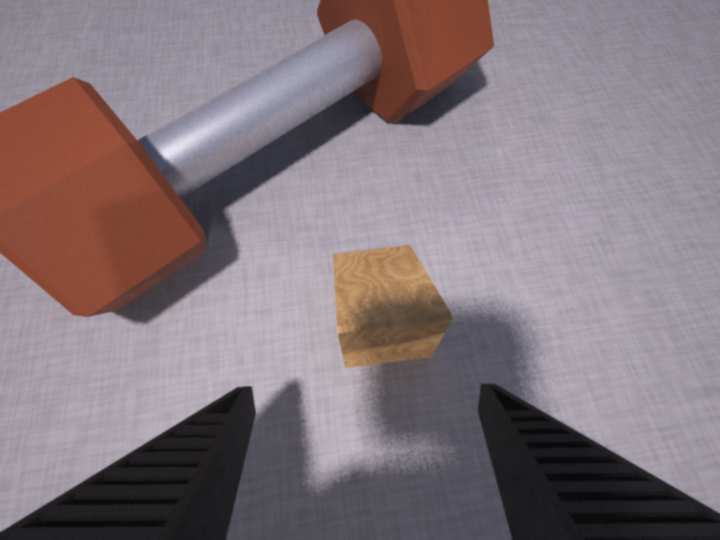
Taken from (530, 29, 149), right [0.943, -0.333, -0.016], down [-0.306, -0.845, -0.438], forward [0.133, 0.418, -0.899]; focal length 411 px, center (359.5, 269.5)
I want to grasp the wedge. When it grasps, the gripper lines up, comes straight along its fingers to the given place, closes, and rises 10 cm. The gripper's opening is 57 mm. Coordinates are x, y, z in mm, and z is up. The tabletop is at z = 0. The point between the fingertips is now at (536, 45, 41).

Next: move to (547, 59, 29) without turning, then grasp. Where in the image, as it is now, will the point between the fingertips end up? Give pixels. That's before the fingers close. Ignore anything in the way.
(385, 345)

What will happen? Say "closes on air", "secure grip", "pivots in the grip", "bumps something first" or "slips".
slips

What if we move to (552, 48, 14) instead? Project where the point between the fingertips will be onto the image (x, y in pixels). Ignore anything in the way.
(409, 385)

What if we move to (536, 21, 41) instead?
(400, 497)
